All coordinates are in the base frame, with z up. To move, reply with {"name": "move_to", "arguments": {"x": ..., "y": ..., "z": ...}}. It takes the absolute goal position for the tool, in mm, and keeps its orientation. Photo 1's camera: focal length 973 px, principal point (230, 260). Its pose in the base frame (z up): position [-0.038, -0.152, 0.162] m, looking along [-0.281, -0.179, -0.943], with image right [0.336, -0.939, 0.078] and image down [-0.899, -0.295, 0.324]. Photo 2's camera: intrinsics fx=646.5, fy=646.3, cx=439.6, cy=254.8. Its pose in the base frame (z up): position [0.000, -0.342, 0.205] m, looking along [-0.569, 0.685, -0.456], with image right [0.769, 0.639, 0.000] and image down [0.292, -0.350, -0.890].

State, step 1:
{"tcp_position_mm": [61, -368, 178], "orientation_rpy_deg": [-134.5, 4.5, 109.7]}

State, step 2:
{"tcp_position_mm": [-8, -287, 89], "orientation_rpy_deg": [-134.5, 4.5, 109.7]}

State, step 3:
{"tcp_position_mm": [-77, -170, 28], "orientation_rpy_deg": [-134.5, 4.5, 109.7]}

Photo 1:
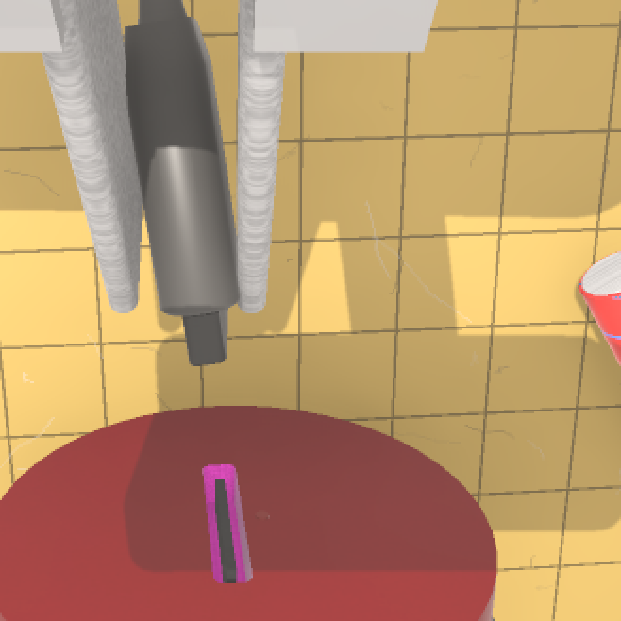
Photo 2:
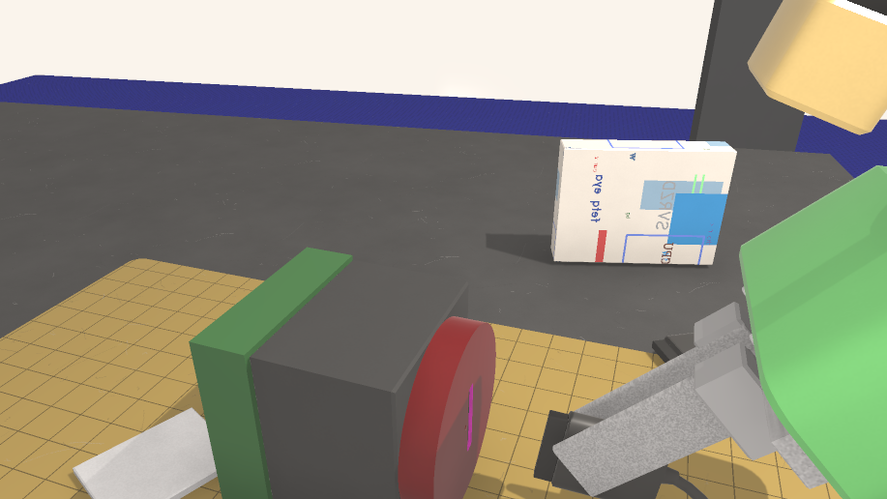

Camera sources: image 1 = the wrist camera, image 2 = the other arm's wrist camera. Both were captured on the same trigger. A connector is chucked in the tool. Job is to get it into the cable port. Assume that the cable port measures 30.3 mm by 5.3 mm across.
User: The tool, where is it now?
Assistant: [-77, -170, 28]
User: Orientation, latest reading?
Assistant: [-134.5, 4.5, 109.7]
